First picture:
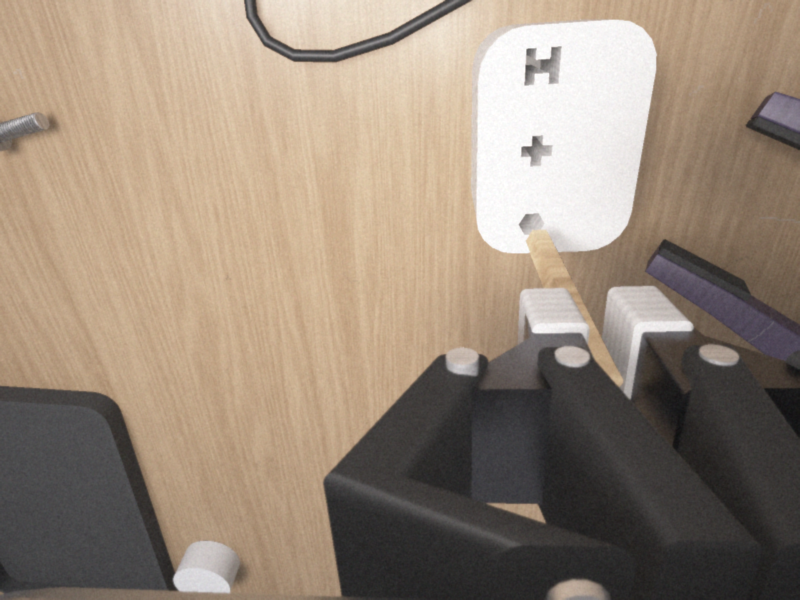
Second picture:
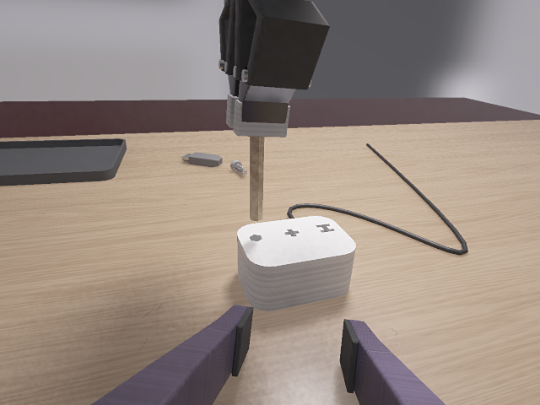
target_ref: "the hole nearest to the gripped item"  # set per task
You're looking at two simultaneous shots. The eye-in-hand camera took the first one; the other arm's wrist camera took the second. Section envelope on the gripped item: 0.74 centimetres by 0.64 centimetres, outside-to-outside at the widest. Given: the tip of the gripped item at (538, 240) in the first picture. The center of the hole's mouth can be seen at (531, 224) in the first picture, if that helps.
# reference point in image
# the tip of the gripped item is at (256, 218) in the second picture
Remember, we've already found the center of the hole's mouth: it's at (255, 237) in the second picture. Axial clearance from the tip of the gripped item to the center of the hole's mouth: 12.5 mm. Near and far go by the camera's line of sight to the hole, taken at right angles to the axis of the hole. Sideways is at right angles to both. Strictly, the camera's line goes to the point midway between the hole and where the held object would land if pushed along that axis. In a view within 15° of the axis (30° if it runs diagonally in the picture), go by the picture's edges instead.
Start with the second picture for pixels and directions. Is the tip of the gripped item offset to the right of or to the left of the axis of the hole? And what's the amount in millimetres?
0 mm
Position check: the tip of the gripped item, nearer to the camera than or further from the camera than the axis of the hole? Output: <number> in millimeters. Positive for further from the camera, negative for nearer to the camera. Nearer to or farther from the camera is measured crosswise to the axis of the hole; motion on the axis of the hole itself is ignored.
0
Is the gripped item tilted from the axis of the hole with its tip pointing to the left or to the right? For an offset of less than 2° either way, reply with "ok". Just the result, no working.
ok
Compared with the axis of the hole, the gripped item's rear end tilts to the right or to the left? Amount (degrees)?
0°
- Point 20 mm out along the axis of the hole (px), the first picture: (543, 251)
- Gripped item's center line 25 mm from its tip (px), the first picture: (557, 281)
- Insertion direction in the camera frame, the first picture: [0.07, -0.49, 0.87]
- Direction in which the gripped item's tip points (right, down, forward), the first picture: [0.07, -0.49, 0.87]
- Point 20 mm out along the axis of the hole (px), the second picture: (256, 206)
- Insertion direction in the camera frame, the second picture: [-0.04, 0.90, 0.44]
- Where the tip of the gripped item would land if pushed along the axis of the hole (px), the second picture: (255, 237)
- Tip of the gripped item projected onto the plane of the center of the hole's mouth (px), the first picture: (531, 224)
